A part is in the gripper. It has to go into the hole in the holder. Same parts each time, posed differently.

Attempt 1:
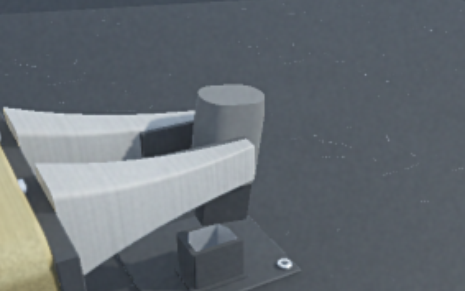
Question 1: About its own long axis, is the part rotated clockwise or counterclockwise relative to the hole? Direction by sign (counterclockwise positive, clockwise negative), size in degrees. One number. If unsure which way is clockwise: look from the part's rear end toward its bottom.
-3
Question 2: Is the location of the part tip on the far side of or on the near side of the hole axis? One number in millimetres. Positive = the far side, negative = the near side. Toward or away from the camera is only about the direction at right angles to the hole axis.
-6
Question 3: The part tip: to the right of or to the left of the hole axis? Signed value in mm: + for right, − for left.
+3
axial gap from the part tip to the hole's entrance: 15 mm

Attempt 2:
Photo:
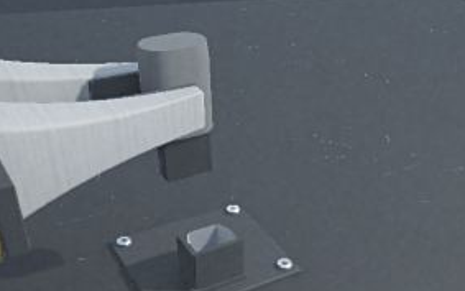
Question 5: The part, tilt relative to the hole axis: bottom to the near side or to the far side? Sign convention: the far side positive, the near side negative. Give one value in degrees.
0
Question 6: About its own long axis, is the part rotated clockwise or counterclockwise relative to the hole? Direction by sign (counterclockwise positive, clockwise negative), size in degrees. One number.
+1
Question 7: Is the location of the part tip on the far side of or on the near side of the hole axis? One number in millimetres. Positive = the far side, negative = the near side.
+6
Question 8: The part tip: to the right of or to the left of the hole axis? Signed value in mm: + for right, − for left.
-9
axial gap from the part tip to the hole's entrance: 28 mm

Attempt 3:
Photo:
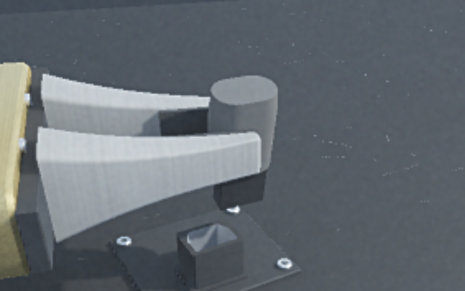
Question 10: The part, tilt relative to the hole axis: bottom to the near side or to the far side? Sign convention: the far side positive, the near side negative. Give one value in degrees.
+11
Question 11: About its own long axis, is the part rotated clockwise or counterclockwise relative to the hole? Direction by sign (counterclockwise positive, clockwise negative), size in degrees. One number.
-4
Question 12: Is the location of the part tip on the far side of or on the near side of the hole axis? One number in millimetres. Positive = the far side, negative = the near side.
+5
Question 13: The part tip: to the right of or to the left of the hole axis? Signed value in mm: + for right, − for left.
+11
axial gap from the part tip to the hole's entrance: 16 mm

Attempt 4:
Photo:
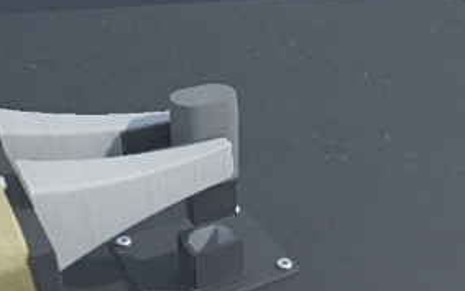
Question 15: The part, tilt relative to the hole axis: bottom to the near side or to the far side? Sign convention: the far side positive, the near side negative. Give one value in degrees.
0
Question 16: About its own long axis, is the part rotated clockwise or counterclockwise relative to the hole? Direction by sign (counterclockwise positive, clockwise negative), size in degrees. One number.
0
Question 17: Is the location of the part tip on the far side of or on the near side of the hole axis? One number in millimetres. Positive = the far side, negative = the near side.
0
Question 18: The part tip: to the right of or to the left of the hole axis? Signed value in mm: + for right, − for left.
0
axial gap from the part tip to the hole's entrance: 12 mm

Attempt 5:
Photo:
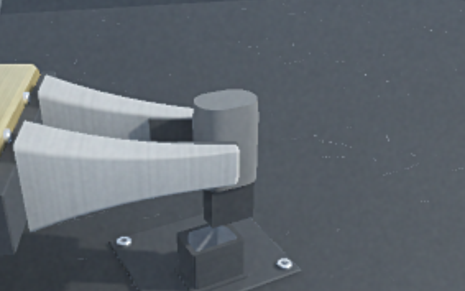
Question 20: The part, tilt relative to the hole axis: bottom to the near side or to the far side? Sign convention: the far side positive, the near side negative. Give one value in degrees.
-1
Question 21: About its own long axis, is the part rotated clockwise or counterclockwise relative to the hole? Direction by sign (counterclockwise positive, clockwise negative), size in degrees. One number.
+1
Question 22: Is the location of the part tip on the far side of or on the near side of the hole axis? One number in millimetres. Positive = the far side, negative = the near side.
+2
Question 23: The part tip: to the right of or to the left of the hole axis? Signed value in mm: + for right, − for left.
+7
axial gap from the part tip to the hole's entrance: 9 mm

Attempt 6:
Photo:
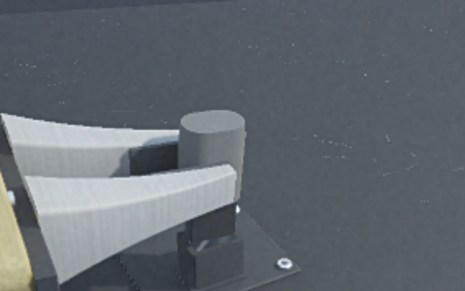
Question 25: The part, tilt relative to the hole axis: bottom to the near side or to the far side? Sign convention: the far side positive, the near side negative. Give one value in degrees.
+3
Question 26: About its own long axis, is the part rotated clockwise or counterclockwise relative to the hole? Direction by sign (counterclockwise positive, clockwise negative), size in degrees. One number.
-3
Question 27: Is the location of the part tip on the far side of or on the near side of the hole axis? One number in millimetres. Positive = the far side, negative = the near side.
+2
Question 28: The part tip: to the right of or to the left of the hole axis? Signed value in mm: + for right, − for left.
-1
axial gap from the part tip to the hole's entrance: 2 mm
